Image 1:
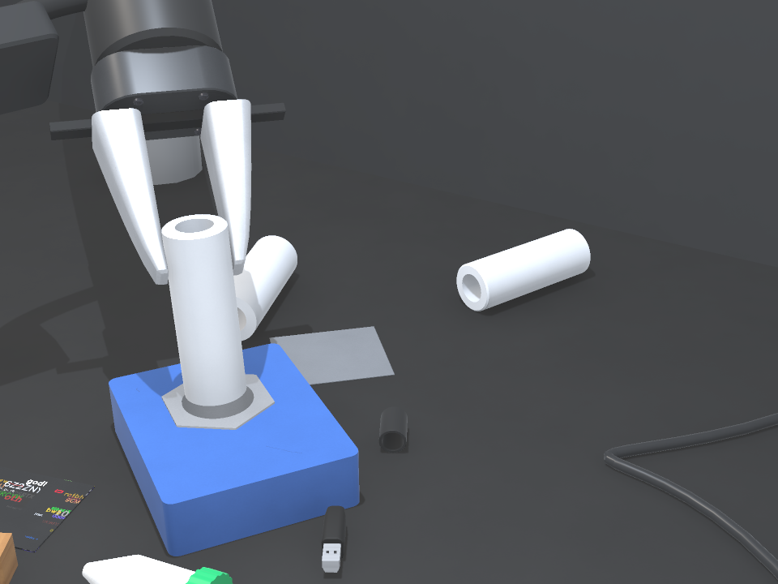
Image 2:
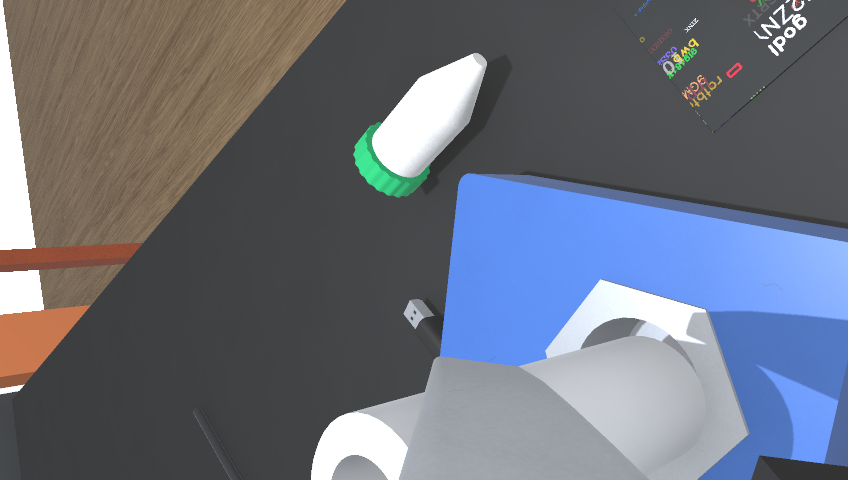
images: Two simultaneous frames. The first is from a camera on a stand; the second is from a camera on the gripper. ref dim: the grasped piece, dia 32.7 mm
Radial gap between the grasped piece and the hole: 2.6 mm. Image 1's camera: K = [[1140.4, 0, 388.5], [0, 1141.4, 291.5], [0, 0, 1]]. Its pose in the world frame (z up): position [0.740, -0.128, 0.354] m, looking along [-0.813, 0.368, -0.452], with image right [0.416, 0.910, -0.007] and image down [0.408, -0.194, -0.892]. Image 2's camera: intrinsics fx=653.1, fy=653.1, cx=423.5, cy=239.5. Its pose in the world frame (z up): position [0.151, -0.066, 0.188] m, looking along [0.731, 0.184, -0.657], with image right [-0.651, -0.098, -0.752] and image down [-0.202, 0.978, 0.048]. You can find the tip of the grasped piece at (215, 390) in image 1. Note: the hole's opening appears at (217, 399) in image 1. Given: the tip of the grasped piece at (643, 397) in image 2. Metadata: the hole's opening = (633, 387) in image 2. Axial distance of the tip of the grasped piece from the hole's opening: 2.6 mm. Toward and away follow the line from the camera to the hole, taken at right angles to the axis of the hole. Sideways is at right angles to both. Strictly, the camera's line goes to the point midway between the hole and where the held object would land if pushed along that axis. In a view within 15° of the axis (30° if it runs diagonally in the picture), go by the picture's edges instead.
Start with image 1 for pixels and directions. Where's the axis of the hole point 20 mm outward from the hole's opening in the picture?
(215, 366)
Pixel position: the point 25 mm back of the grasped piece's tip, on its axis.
(210, 348)
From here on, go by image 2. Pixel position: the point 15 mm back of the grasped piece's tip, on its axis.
(614, 410)
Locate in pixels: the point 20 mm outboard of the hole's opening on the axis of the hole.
(590, 403)
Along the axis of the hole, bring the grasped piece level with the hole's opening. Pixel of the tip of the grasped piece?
(649, 395)
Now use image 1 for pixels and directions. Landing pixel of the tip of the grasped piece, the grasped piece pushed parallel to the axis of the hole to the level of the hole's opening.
(216, 394)
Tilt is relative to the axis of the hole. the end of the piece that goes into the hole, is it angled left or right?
right
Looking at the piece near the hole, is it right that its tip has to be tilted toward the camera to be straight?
No
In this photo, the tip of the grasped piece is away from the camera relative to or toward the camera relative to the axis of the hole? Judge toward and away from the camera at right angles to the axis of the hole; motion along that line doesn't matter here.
Away
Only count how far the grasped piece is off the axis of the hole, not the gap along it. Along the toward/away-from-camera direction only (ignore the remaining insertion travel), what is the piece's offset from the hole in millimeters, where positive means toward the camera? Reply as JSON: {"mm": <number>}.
{"mm": -4.7}
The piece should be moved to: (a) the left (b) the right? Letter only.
b
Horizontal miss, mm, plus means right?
-0.6 mm
